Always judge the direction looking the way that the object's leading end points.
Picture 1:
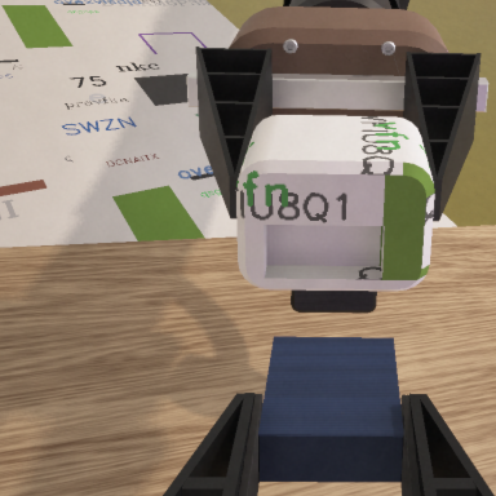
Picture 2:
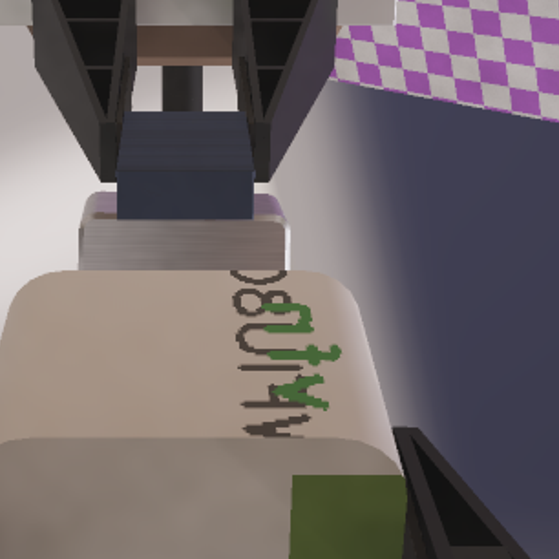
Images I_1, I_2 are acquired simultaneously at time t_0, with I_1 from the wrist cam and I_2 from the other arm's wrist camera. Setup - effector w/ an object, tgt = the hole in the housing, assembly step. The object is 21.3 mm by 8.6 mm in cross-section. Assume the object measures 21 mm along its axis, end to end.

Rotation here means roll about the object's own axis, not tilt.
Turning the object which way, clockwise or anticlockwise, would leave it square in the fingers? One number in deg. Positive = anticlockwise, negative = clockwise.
0
